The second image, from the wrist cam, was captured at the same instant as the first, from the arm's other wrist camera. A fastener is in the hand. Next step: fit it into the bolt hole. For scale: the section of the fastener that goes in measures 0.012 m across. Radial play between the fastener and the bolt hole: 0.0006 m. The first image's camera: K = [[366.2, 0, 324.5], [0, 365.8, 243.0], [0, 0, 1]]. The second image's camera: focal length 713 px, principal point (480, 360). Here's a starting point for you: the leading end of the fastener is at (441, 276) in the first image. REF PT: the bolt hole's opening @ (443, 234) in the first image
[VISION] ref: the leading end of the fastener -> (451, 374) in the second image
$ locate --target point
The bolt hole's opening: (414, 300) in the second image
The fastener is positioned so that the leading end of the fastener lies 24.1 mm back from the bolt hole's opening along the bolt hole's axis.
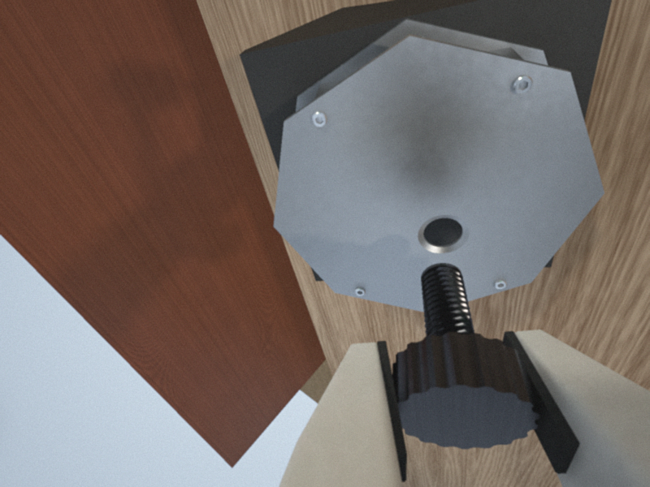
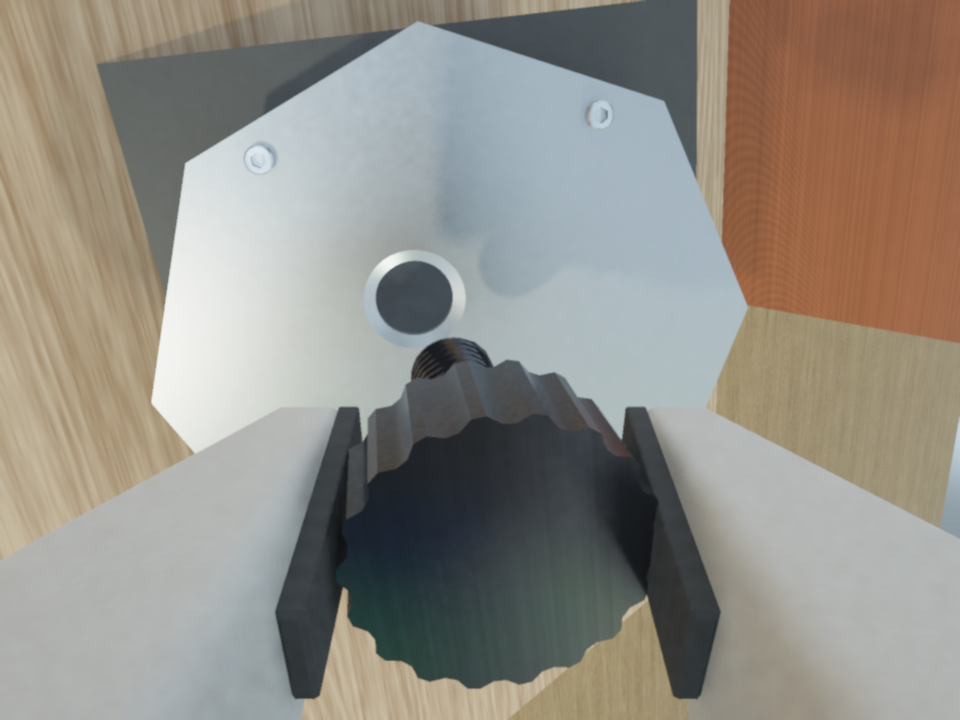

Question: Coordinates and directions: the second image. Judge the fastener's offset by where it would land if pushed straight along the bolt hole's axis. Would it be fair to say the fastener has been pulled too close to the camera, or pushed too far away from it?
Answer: pushed
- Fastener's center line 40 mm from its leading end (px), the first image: (461, 410)
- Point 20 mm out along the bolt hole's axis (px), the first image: (450, 275)
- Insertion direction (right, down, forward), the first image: [0.13, -0.65, 0.75]
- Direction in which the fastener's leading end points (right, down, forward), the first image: [0.13, -0.65, 0.75]
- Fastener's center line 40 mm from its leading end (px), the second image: (500, 547)
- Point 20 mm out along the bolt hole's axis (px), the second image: (423, 341)
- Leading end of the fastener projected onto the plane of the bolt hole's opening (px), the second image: (436, 320)
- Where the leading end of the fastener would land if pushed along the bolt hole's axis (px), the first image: (433, 226)
